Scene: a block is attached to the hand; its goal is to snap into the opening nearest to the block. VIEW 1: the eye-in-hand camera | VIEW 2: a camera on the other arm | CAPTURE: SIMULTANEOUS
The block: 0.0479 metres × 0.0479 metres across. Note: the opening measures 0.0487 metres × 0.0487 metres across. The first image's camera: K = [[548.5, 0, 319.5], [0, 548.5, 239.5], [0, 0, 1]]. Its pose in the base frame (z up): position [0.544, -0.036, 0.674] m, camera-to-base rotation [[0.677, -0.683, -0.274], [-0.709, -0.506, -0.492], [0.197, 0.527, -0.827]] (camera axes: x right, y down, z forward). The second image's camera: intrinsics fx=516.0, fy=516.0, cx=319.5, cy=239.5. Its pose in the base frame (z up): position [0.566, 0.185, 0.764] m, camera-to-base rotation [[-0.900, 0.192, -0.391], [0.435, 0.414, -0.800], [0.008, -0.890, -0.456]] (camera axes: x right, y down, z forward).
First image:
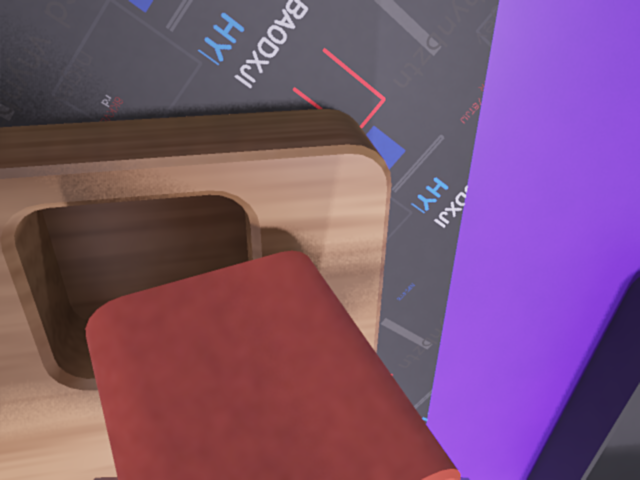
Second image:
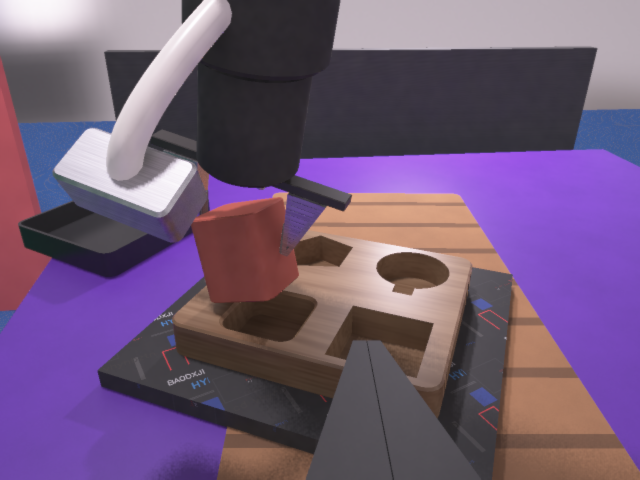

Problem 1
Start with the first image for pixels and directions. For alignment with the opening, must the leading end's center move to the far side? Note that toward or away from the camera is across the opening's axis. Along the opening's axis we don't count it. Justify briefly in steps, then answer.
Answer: The first image: leading end at [212, 347], opening at [148, 299]
The second image: leading end at [256, 288], opening at [269, 311]
Let g be the gap along the axis, d the offset away from the first image's camera, and s the offset to the right in the first image
s ≈ 14.4 mm
In the first image it looks 9.9 mm out along the axis: 0.61 g + 0.79 d - 0.07 s = 9.9
In the second image it looks 15.7 mm out along the axis: 0.82 g + 0.47 d + 0.33 s = 15.7
Solving: g = 9.8 mm, d = 6.3 mm
=> no
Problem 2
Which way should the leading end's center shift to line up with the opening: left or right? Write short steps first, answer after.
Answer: Leading end at [212, 347], opening at [148, 299]
Gap along the axis ≈ 9.7 mm
Pushed straight in, it lands at [211, 319]
Its miss has a component of 63.5 px right
Scale that way ≈ 4.41 px/mm
Offset = 63.5 / 4.41 = 14.4 mm
=> left
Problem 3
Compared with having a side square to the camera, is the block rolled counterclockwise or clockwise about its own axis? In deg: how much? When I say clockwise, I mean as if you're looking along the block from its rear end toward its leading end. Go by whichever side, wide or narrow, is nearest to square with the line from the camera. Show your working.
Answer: Across its leading end, its midline runs from [106, 382] to [305, 317]
Square to the camera, that would run from [112, 394] to [304, 305]
So it's rolled about 11° clockwise
=> 11° clockwise
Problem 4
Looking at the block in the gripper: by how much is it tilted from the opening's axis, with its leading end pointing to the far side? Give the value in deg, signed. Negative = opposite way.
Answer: -6
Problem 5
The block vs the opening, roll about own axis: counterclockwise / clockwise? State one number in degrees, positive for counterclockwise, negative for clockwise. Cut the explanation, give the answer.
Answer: 0
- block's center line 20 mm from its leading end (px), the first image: [244, 419]
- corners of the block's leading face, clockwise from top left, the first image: [82, 307], [309, 244], [302, 375], [125, 441]
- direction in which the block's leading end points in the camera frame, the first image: [-0.44, -0.59, 0.67]
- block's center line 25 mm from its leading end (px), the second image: [247, 252]
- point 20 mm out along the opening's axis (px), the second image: [268, 285]
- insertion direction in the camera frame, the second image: [-0.01, 0.89, 0.46]
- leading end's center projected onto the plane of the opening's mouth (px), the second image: [256, 300]
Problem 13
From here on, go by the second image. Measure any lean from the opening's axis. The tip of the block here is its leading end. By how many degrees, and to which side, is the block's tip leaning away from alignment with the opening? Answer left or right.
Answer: 10 degrees, right
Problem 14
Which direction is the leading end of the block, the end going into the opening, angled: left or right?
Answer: right
